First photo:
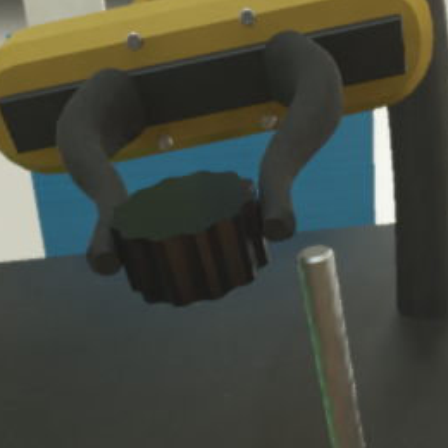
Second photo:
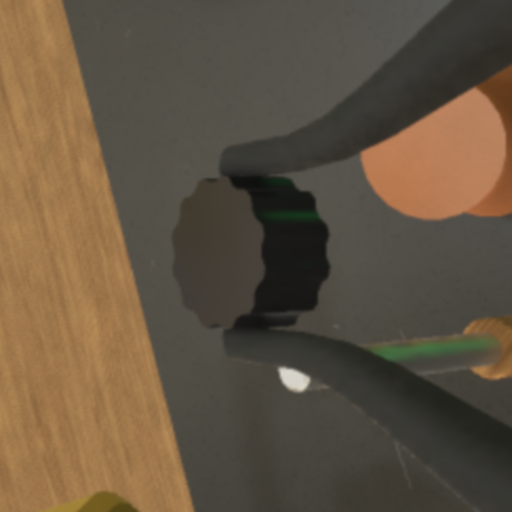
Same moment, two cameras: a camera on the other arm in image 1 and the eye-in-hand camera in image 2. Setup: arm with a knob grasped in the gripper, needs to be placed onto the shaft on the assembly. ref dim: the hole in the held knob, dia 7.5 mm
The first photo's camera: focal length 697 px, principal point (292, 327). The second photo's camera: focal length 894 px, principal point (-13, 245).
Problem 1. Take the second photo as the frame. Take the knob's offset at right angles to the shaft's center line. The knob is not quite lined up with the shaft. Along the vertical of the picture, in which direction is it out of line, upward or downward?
Upward

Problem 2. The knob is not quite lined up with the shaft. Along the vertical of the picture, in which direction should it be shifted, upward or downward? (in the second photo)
Downward

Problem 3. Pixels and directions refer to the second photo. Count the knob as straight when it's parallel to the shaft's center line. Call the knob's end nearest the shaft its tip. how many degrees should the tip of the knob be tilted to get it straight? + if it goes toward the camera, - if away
-7.2°

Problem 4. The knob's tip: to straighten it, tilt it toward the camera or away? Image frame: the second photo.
Away, by 7.2°.

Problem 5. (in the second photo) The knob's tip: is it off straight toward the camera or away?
Toward, by 7.2°.
